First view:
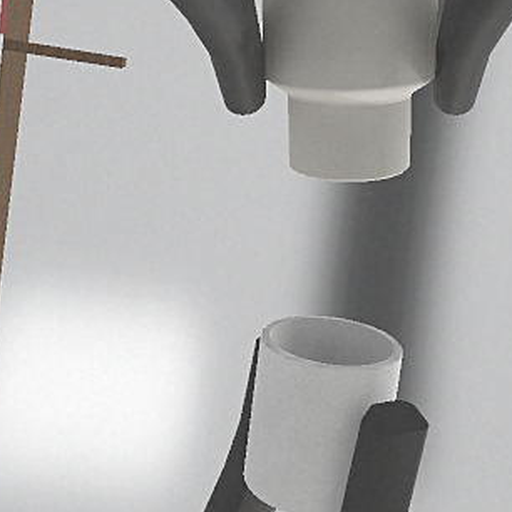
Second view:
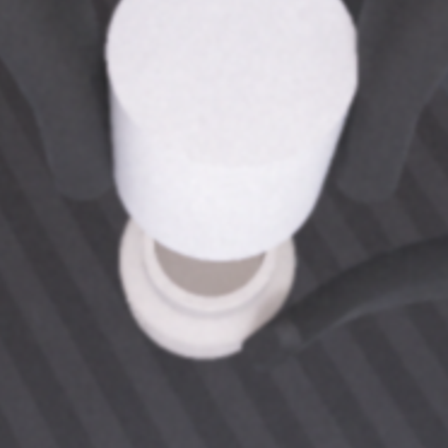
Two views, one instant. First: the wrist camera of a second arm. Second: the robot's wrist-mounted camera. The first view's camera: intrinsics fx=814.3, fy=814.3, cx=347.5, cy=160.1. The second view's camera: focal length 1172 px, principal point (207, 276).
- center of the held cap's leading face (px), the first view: (332, 340)
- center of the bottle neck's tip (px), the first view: (349, 165)
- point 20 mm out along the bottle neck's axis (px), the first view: (349, 279)
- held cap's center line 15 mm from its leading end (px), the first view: (320, 423)
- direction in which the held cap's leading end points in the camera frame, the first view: [0.13, -0.98, -0.14]
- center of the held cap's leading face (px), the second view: (218, 163)
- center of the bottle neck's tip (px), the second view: (210, 241)
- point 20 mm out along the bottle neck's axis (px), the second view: (215, 211)
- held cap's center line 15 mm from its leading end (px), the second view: (226, 101)
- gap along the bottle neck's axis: 30.0 mm
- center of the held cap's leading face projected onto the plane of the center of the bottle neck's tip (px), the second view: (210, 215)
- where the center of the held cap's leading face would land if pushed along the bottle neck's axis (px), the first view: (331, 168)
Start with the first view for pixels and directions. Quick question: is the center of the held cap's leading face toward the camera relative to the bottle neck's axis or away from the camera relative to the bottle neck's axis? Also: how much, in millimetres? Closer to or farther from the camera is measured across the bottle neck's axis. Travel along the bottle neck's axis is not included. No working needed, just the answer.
toward, 2.2 mm
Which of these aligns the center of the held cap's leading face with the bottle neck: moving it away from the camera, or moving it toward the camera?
away
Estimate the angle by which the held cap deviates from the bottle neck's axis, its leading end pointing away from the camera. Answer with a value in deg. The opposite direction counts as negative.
7
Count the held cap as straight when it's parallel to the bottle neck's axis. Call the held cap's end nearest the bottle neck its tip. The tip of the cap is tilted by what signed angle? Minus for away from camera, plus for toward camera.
-7°
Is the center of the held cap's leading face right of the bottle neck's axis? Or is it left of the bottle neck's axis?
left
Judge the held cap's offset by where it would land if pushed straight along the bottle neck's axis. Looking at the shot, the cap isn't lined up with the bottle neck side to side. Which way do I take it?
Right
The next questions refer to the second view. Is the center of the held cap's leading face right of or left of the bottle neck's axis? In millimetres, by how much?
0.0 mm
